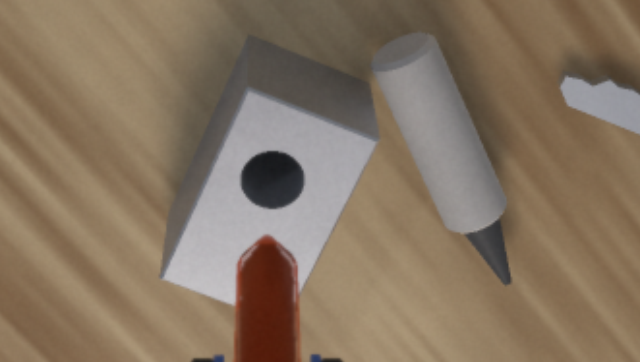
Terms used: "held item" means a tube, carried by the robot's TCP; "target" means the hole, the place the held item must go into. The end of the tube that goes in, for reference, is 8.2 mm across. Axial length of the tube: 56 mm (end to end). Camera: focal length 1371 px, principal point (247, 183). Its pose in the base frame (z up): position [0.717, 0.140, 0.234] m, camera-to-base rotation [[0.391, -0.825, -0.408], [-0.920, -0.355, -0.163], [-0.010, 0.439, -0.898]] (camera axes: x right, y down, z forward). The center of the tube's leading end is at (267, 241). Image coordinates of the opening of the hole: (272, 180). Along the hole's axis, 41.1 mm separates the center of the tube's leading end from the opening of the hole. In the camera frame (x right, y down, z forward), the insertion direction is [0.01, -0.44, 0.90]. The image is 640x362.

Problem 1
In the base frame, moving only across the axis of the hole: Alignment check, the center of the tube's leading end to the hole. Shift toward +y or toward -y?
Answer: -y
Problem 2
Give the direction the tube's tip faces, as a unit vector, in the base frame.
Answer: [0.05, 0.02, -1.00]
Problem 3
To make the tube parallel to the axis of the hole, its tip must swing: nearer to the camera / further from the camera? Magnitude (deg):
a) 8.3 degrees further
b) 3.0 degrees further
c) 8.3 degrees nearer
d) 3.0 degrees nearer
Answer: b
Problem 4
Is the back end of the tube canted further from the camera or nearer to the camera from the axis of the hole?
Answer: further
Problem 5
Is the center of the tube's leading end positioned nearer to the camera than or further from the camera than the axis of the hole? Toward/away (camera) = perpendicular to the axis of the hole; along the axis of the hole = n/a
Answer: nearer
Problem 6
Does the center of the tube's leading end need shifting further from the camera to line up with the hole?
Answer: yes
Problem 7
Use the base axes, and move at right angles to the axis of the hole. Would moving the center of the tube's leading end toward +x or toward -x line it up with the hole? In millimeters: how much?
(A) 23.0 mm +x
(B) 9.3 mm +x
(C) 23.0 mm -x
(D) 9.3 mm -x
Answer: D
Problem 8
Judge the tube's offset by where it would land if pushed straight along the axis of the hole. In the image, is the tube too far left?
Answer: Yes
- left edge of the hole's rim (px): (240, 180)
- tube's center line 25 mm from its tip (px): (267, 347)
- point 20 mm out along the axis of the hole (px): (273, 236)
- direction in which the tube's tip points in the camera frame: [0.01, -0.49, 0.87]
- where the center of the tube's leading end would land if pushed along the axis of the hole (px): (266, 122)
